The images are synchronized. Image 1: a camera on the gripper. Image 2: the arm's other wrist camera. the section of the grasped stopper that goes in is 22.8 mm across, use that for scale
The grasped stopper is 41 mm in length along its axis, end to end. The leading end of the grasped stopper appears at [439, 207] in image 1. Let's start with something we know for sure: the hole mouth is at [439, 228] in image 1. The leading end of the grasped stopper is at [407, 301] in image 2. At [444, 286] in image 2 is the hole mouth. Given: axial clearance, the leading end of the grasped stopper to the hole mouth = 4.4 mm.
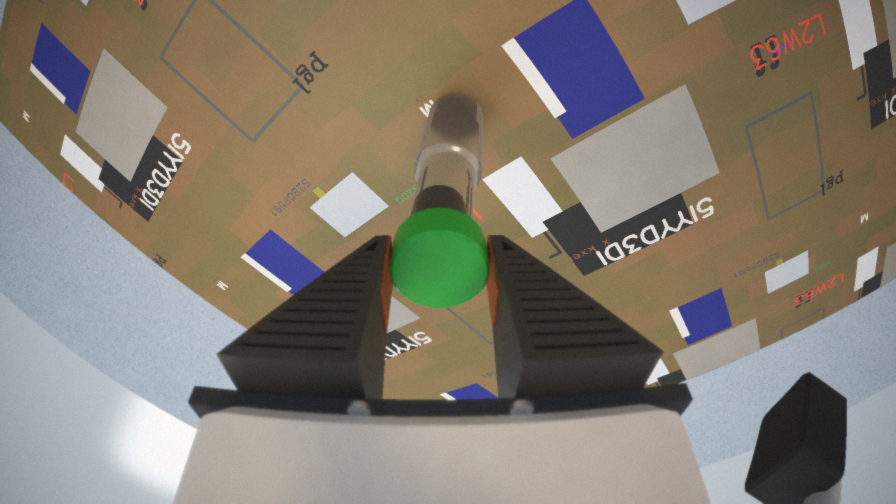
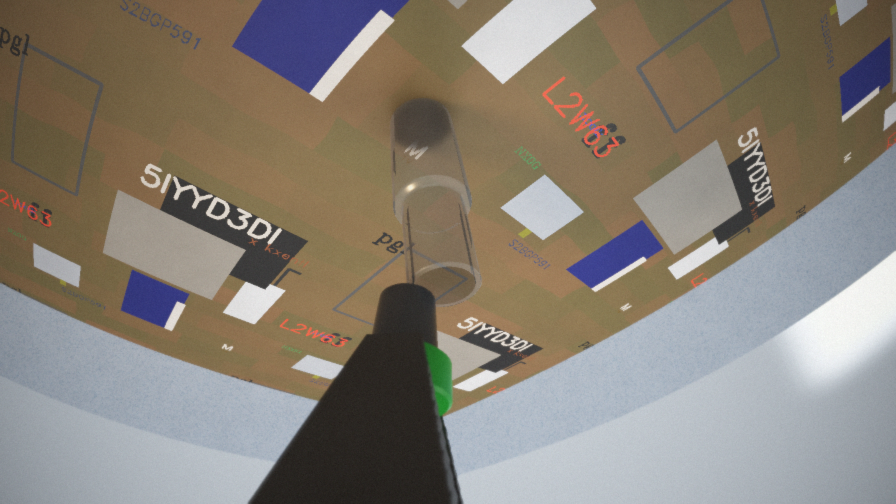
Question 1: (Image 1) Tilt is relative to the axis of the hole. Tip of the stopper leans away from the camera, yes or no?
Yes

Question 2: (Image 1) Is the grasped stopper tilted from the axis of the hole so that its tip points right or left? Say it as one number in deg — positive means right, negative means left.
-5

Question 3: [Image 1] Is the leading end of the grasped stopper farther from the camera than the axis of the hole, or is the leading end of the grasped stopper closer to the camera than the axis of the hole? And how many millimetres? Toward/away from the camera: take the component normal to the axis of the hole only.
Closer, 14 mm

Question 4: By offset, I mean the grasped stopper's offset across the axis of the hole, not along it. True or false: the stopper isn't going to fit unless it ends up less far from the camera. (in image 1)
False
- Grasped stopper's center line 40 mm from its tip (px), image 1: [439, 272]
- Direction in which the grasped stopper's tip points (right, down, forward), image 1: [-0.01, -0.62, 0.78]
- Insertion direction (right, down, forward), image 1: [0.08, -0.71, 0.70]
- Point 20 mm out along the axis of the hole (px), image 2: [451, 333]
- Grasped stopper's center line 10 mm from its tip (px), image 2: [405, 324]
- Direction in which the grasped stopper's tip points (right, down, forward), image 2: [0.00, -0.72, 0.69]
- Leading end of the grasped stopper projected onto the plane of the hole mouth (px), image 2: [406, 291]
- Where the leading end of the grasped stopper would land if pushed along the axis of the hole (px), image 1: [440, 201]
